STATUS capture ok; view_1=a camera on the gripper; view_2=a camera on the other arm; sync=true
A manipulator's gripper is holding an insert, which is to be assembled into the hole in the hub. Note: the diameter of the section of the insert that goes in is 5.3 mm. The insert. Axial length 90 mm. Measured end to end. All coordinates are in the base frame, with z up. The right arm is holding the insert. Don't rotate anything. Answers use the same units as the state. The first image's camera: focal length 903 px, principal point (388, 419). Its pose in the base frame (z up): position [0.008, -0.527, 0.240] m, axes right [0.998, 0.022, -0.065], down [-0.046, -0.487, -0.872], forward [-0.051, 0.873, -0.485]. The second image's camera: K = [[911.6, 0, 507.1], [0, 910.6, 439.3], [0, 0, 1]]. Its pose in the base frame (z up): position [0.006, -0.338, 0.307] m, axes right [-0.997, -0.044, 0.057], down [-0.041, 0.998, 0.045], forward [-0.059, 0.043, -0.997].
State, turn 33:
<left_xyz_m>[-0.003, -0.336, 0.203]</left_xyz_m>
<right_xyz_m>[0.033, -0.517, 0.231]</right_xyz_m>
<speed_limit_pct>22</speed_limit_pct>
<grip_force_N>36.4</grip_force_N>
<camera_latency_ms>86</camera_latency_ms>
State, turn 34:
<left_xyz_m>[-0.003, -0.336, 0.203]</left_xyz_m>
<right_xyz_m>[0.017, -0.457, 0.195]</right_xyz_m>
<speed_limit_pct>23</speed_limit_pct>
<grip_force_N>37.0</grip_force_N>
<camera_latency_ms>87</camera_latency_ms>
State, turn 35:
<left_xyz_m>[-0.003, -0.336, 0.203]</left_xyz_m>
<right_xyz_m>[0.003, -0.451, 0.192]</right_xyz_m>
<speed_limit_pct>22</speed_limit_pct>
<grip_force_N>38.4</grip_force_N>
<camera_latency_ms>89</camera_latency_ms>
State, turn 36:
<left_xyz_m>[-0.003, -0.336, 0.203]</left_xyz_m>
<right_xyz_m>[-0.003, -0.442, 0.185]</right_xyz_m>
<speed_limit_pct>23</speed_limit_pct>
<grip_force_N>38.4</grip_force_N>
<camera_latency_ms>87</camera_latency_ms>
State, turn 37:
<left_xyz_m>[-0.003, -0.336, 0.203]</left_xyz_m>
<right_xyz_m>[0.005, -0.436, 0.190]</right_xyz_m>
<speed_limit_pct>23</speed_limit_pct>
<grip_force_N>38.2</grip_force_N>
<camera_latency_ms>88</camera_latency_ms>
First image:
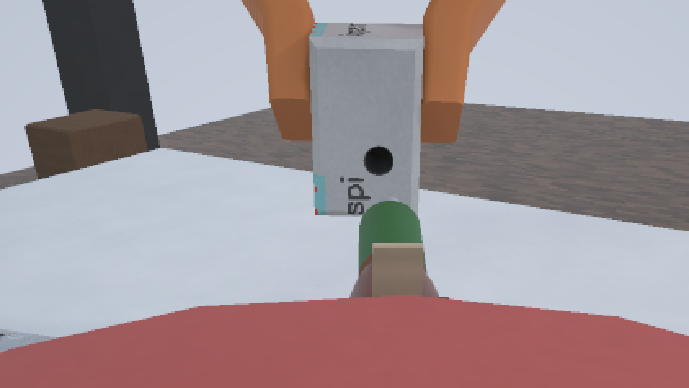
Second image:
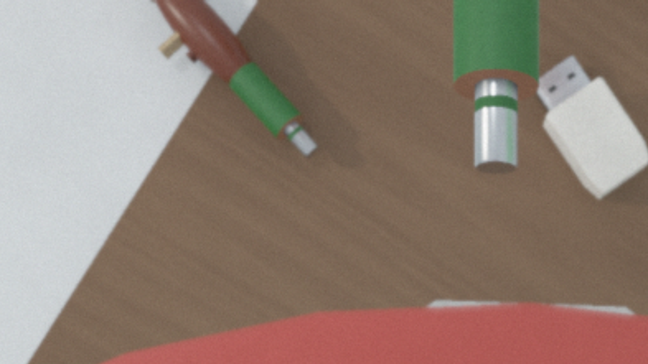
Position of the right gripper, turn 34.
[0.017, -0.457, 0.195]

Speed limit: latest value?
23%

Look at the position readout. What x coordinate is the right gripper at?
0.005
